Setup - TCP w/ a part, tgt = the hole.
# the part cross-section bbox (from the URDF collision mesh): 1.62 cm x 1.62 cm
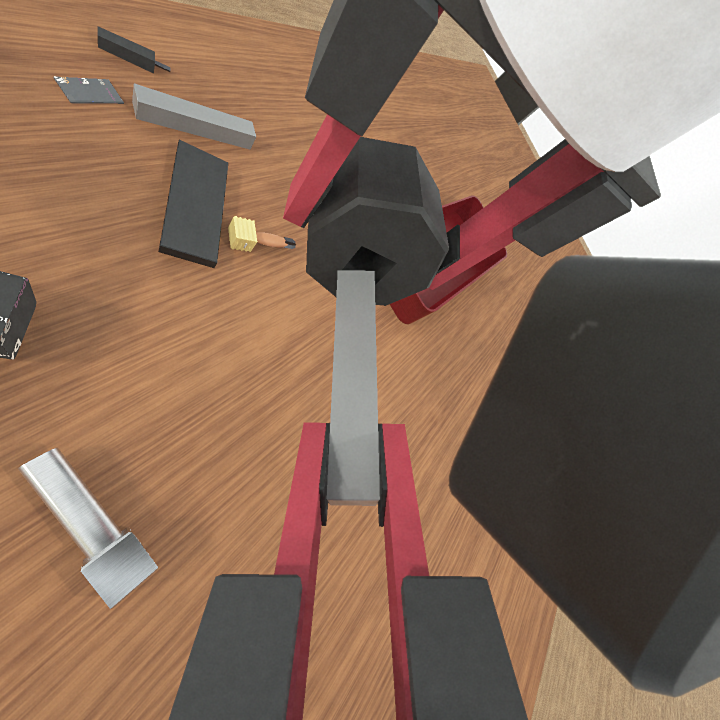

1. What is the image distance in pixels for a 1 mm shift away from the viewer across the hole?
1.6

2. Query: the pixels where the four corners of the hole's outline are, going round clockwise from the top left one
(361, 245), (396, 263), (373, 286), (340, 272)

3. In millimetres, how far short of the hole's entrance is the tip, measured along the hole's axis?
0.2 mm

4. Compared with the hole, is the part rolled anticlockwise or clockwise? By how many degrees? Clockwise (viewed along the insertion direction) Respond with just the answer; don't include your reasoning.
Anticlockwise, 31°

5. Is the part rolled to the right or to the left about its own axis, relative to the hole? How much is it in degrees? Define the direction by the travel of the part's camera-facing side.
Left, 31°

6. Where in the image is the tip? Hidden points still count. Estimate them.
(355, 282)

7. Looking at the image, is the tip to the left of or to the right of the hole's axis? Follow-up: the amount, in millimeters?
Left, 5.4 mm

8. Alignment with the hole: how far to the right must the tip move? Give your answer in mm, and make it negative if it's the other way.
5.4

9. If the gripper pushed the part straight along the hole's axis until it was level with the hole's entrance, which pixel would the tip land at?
(355, 282)

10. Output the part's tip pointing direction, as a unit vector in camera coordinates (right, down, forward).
[0.01, -0.87, 0.49]

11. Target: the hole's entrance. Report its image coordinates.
(368, 267)

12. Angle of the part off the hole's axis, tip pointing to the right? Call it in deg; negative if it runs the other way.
0

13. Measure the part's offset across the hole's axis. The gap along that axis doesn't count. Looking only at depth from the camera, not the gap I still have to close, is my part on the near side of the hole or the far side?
It's on the far side.

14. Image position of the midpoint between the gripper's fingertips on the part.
(354, 441)
